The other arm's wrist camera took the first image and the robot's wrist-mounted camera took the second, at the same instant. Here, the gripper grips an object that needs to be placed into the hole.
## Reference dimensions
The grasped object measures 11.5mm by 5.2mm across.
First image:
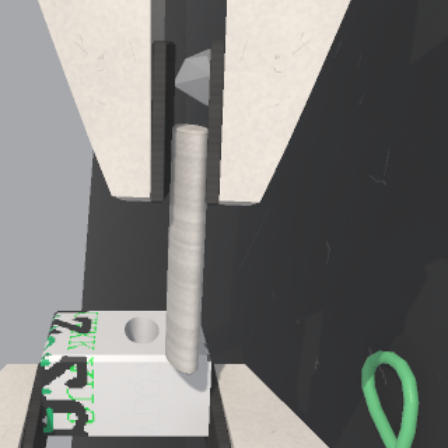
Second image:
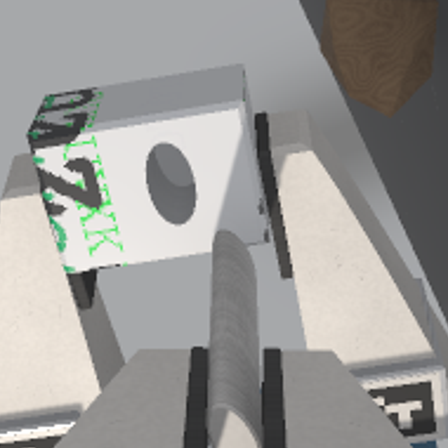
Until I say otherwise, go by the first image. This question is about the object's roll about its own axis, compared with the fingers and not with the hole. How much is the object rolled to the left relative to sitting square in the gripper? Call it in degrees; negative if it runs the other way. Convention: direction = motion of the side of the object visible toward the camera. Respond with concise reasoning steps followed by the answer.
Across its tip, its midline runs from [167, 361] to [195, 359]
Square in the fingers, that would run from [166, 358] to [196, 361]
So it's rolled about 22° to the right
=> -22

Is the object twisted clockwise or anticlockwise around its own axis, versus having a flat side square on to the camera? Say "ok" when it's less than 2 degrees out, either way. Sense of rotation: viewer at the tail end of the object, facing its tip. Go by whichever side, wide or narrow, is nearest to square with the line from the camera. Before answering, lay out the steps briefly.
Across its tip, its midline runs from [167, 361] to [195, 359]
Square to the camera, that would run from [166, 359] to [196, 361]
So it's rolled about 17° anticlockwise
=> anticlockwise

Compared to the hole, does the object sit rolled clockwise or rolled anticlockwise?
anticlockwise

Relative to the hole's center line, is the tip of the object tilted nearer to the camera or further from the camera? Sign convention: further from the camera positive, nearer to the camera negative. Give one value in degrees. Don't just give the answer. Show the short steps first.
If it were straight, the object would be seen about 64° from end-on
It's seen about 64° from end-on
Its tail end leans 64 - 64 = 0°
=> 0

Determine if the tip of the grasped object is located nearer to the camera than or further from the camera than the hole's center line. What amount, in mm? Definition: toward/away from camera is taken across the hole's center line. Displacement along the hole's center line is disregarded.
13.3 mm nearer

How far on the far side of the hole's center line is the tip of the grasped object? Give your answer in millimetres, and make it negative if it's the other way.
-13.3
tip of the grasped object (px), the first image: [181, 360]
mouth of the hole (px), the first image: [141, 329]
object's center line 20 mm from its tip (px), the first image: [185, 251]
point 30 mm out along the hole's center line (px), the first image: [142, 179]
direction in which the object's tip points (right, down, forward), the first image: [-0.01, 0.96, 0.27]
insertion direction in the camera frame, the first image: [0.00, 0.96, 0.27]
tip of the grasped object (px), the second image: [234, 261]
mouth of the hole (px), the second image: [171, 184]
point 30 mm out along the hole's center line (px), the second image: [154, 297]
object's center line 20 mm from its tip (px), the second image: [234, 338]
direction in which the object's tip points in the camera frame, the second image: [-0.02, -0.40, 0.92]
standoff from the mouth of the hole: 0.2 mm
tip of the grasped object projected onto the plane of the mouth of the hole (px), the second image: [234, 260]
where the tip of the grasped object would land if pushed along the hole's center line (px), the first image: [181, 361]

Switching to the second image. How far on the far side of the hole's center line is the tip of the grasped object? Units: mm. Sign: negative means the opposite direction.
11.5

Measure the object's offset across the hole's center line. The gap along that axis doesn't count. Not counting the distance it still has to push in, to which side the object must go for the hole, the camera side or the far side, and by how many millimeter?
To the camera side, 11.5 mm.
